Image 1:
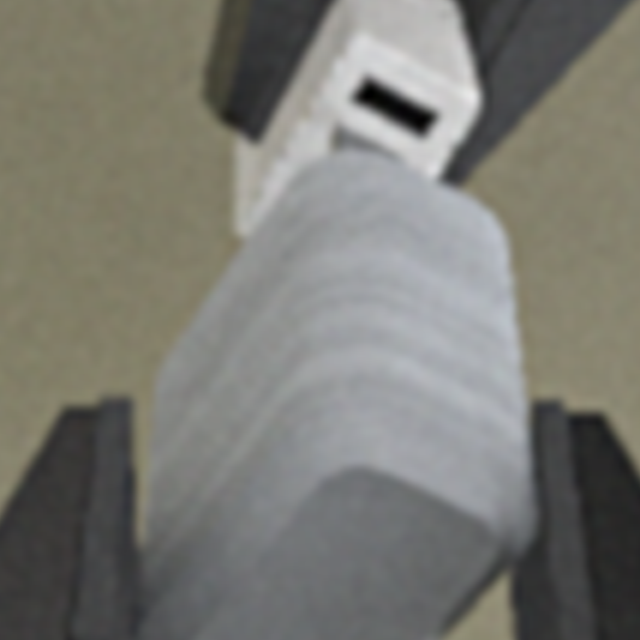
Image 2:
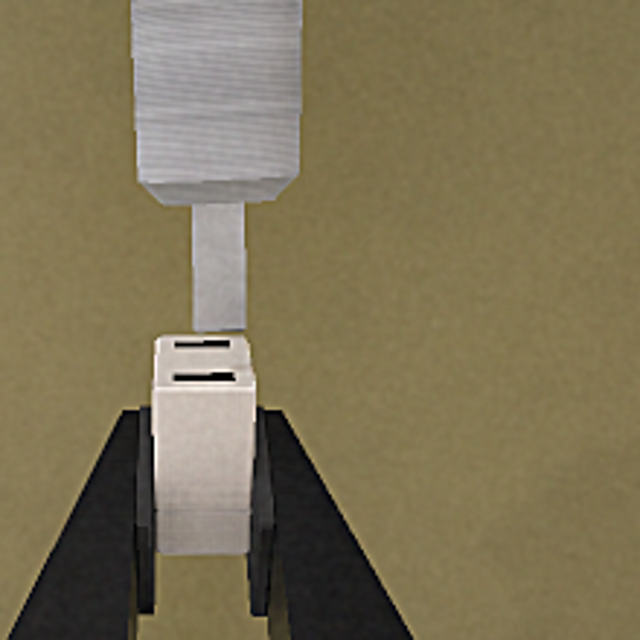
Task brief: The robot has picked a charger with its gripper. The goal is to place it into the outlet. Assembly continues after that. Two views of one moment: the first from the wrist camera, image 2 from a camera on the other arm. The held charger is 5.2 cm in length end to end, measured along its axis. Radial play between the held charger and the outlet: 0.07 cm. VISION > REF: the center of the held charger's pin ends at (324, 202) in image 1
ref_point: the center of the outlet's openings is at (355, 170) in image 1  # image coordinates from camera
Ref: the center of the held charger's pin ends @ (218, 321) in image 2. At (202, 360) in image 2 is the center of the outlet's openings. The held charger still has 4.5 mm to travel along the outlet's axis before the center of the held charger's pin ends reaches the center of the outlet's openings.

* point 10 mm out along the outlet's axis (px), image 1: (361, 221)
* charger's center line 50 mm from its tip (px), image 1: (326, 601)
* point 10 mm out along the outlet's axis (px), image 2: (203, 284)
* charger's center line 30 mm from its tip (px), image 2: (215, 69)
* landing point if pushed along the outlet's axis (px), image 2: (217, 354)
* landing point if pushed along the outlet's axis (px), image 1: (322, 179)

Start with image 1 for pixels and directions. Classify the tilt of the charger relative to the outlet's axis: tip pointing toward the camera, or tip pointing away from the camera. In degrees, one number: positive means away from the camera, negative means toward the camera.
-6.3

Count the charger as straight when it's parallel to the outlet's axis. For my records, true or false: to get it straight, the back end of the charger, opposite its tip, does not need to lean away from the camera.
True

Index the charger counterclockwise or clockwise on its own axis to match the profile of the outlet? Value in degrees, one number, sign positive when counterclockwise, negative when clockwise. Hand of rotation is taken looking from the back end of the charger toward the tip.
1.0

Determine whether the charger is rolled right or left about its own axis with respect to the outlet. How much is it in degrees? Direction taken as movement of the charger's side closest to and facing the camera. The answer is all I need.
right, 1.0°

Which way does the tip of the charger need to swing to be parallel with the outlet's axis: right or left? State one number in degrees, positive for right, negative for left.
-2.7

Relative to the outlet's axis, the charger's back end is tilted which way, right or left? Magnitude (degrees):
left, 2.7°

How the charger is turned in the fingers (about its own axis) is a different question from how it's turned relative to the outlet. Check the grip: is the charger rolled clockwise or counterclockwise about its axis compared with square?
clockwise
